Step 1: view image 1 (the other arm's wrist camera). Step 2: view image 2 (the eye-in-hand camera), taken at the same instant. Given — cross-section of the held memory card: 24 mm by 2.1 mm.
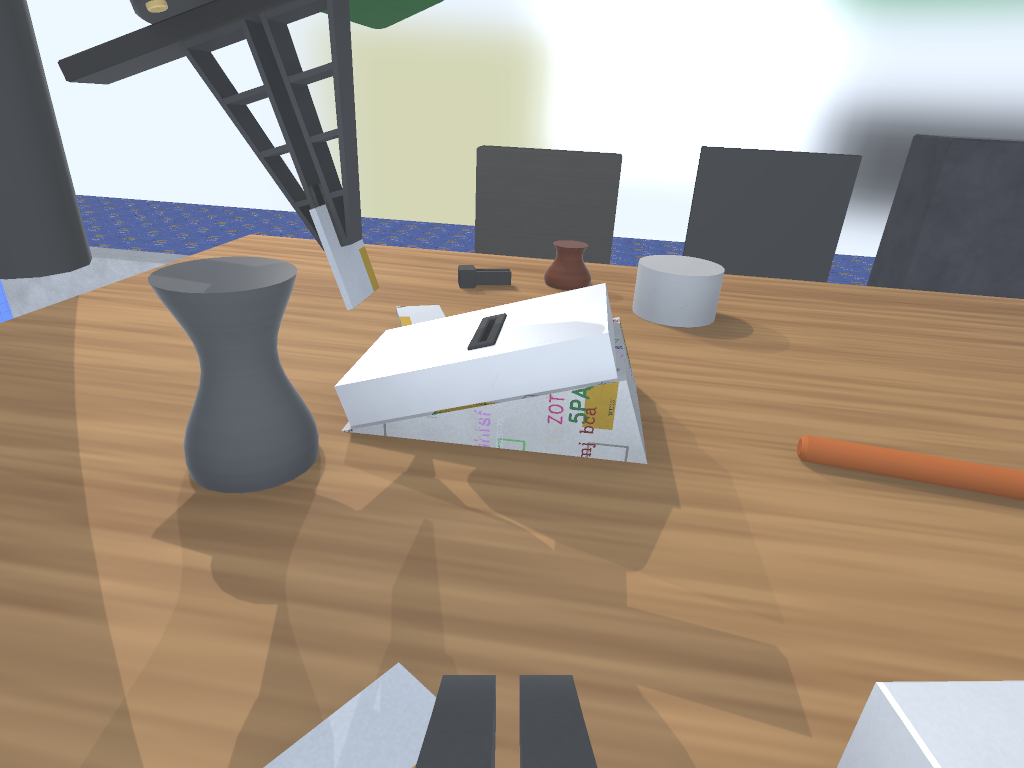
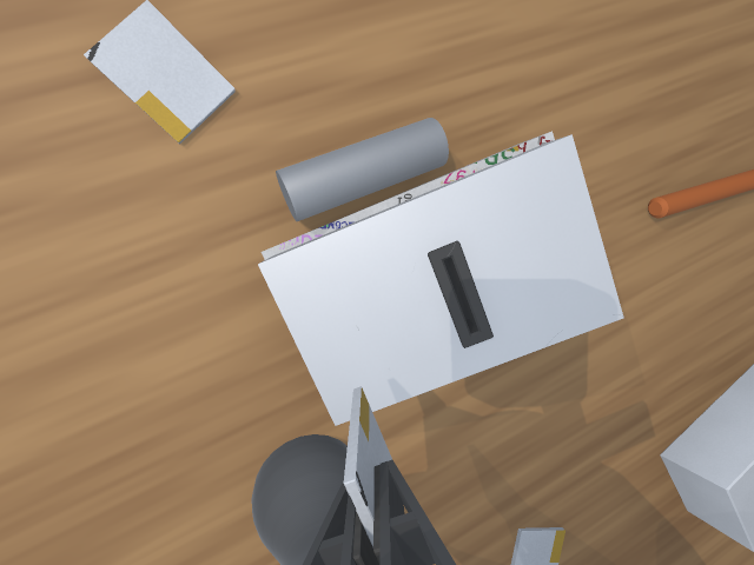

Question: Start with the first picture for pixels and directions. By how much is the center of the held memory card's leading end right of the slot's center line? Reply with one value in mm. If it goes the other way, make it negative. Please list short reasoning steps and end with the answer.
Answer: Leading end at [364, 298], slot at [487, 328]
Gap along the axis ≈ 24.3 mm
Pushed straight in, it lands at [388, 363]
Its miss has a component of 105.2 px left
Scale that way ≈ 2.8 px/mm
Offset = 105.2 / 2.8 = 37.6 mm
Final answer: -37.6
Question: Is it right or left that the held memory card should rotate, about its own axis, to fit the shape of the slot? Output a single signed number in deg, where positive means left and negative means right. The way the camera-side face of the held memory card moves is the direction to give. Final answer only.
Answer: -1
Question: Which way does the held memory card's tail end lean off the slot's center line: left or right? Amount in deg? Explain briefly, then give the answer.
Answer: Leading end at [364, 298]
10 mm back along its center line: [353, 269]
If it were straight, that would be at [353, 269]
The difference has a component of 0.0 px right
At about 3.07 px/mm, that's 0.0 / 3.07 = 0.0 mm
Its tail end leans asin(0.0 / 10) = 0° that way
Final answer: 0 deg
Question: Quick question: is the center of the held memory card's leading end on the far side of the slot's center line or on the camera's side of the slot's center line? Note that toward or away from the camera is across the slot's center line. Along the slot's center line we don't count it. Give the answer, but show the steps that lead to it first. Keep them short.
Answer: The first picture: leading end at [364, 298], slot at [487, 328]
The second picture: leading end at [375, 428], slot at [461, 296]
Let g be the gap along the axis, d the offset away from the first picture's camera, and s the offset to the right in the first picture
s ≈ -37.5 mm
In the first picture it looks 21.2 mm out along the axis: 0.96 g + 0.29 d + 0.03 s = 21.2
In the second picture it looks 10.6 mm out along the axis: 0.33 g - 0.94 d + 0.02 s = 10.6
Solving: g = 24.3 mm, d = -3.5 mm
Final answer: camera's side
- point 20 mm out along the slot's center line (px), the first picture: [472, 276]
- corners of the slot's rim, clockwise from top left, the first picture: [489, 318], [495, 317], [485, 340], [478, 341]
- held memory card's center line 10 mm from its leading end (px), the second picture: [375, 454]
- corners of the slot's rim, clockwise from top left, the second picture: [443, 260], [451, 257], [479, 331], [471, 334]
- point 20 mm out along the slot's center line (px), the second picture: [480, 316]
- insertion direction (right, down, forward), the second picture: [-0.01, -0.21, 0.98]
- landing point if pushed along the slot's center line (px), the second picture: [374, 383]
